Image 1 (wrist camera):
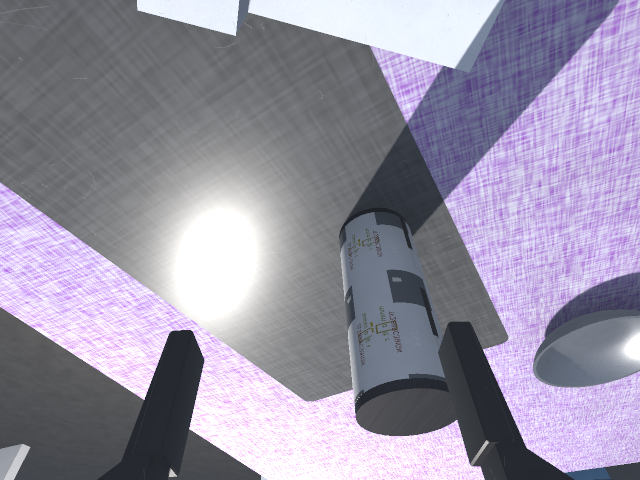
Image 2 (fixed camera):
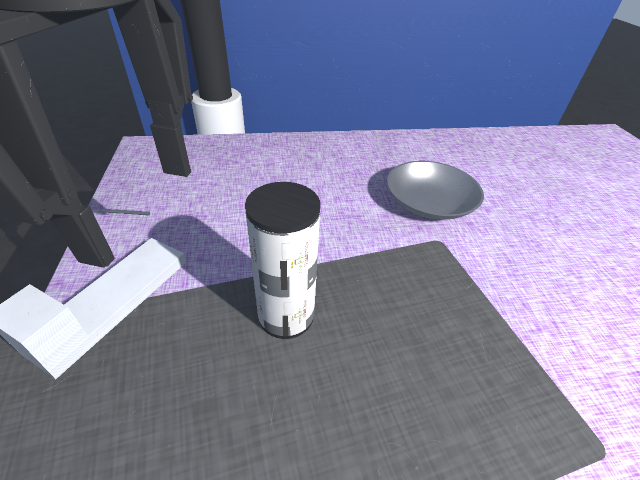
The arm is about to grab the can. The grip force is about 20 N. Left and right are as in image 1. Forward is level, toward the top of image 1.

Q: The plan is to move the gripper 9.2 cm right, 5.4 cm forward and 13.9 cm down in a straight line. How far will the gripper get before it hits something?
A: About 16.3 cm
